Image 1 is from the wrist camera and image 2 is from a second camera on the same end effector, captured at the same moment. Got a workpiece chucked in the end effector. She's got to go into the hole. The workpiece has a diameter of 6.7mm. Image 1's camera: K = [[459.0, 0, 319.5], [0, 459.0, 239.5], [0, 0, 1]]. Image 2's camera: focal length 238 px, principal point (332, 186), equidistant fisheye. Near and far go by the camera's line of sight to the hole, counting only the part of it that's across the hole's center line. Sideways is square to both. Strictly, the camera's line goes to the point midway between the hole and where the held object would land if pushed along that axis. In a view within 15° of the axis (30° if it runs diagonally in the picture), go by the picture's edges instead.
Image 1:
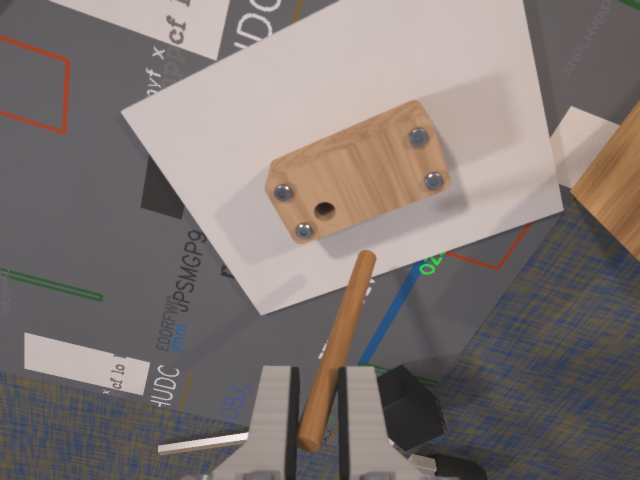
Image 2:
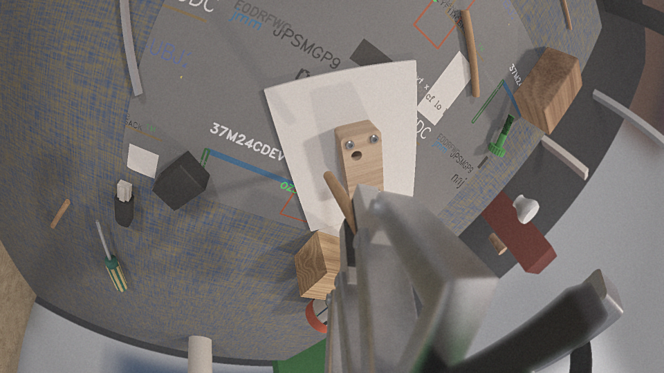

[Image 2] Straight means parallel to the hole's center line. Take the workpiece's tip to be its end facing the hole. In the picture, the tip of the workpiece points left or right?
left
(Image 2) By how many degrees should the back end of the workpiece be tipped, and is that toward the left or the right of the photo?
6°, toward the left.
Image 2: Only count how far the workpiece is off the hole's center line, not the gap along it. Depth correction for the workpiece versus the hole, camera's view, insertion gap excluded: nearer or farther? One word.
nearer
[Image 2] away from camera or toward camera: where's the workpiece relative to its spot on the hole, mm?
away from camera, 2 mm
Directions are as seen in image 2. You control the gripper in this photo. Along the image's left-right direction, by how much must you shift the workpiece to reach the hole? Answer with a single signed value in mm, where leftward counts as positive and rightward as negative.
-23 mm
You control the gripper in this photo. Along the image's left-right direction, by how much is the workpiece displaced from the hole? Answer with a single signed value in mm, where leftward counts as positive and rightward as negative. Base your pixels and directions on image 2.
+23 mm
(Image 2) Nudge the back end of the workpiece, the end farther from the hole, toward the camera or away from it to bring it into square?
Away from it
